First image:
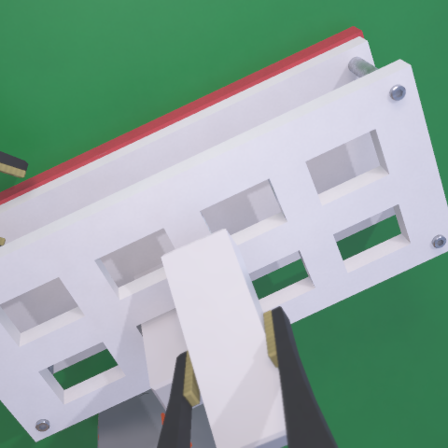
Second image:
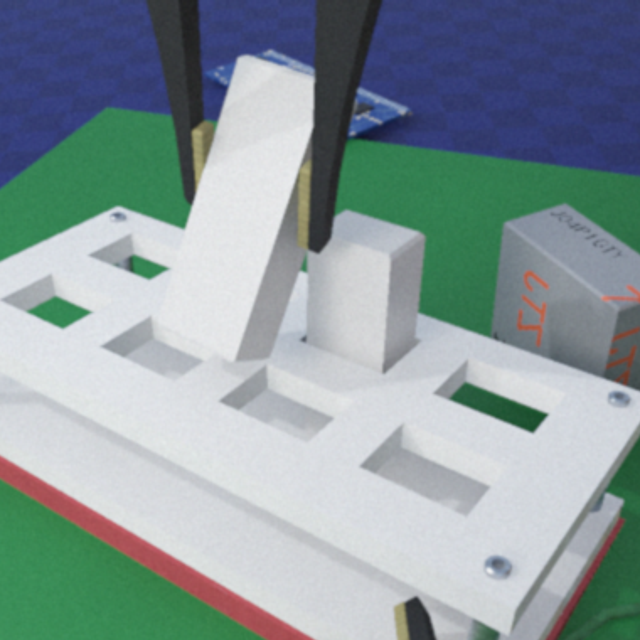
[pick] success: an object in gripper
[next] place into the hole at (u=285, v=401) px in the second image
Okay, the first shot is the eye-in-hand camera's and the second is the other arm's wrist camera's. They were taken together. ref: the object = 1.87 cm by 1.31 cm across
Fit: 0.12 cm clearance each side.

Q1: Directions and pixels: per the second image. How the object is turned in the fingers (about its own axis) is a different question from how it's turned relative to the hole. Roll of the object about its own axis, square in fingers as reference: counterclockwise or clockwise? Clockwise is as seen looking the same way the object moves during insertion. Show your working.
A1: Across its tip, its midline runs from (179, 328) to (247, 361)
Square in the fingers, that would run from (176, 328) to (250, 361)
So it's rolled about 7° clockwise
Answer: Clockwise
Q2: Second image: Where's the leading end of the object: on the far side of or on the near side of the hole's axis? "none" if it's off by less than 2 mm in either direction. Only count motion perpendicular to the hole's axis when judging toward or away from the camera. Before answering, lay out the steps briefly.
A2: The second image: tip at (213, 344), hole at (285, 401)
The first image: tip at (200, 249), hole at (141, 264)
Let g be the gap along the axis, d the offset away from the second image's camera, and s the offset to the right in the second image
s ≈ -13.6 mm
In the second image it looks 11.1 mm out along the axis: 0.8 g + 0.6 d + 0.03 s = 11.1
In the first image it looks 16.2 mm across the axis (right is positive): 0.84 d - 0.54 s = 16.2
Solving: g = 6.5 mm, d = 10.5 mm
Answer: Far side
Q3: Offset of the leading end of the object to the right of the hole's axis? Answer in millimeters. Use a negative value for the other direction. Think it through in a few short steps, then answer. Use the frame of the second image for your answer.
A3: Tip at (213, 344), hole at (285, 401)
Gap along the axis ≈ 6.5 mm
Pushed straight in, it lands at (214, 371)
Its miss has a component of 69.9 px left
Scale that way ≈ 5.14 px/mm
Offset = 69.9 / 5.14 = 13.6 mm
Answer: -13.6
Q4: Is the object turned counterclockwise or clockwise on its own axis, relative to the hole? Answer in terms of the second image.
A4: Counterclockwise
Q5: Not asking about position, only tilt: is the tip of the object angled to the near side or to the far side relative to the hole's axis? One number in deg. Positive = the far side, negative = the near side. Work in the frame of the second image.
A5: -20
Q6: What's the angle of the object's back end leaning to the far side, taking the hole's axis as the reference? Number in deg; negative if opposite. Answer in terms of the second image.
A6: 20
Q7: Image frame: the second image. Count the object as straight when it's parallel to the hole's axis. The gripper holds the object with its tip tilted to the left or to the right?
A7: The tip is tilted to the left.
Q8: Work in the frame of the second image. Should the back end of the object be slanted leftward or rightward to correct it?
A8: It should be slanted leftward.
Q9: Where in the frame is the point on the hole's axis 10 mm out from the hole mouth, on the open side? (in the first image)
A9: (144, 285)
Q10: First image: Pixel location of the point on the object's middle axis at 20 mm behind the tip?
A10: (222, 317)
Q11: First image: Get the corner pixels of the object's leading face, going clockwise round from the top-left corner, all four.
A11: (164, 254), (222, 228), (234, 245), (178, 269)
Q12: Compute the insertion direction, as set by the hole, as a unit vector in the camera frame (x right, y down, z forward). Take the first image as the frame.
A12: [-0.18, -0.42, 0.89]
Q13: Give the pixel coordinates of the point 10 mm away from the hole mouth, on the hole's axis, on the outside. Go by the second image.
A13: (285, 357)
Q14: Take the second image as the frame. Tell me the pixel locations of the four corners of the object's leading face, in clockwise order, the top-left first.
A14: (162, 328), (196, 328), (262, 360), (231, 362)
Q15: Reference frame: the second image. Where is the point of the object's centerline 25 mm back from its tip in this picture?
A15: (253, 220)
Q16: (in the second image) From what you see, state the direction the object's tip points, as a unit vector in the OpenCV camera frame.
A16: [-0.33, 0.91, 0.25]
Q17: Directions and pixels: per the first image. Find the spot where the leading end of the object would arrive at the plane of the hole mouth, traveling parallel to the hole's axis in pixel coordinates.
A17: (195, 237)
